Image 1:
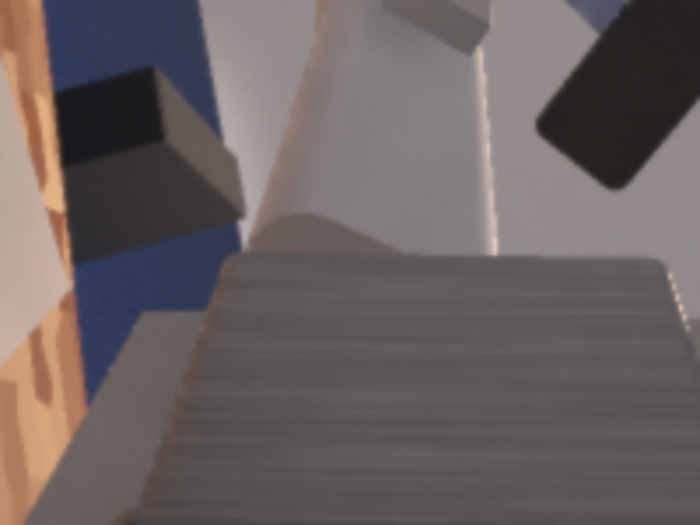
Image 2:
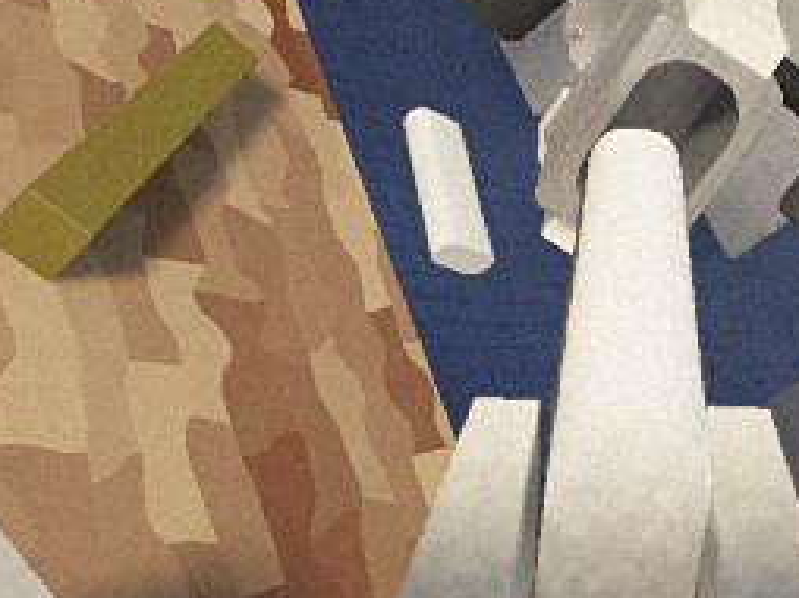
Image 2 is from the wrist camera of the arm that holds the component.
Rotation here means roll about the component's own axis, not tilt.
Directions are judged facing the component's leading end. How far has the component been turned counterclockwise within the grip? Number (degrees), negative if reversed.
+4.4
